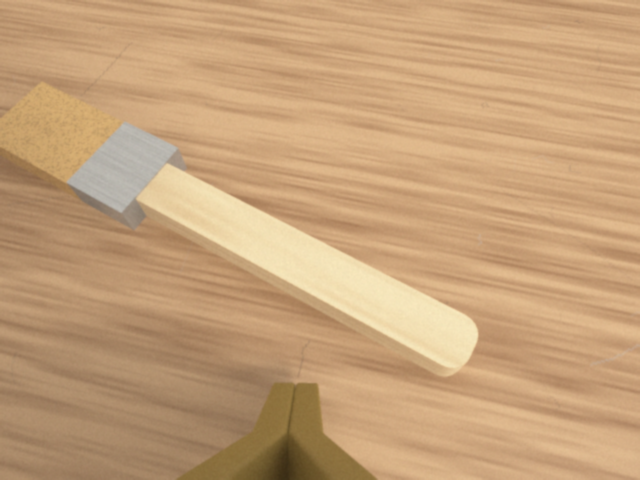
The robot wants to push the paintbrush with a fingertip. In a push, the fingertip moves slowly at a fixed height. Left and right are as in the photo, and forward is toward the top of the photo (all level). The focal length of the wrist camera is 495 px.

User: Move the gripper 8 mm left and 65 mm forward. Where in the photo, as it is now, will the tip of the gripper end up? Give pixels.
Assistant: (277, 223)

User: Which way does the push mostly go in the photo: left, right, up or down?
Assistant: up

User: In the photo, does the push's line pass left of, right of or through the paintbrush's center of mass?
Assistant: Right of it

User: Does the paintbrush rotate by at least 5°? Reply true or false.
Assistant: true

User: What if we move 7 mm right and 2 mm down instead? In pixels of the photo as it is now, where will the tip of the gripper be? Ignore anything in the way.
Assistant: (320, 418)
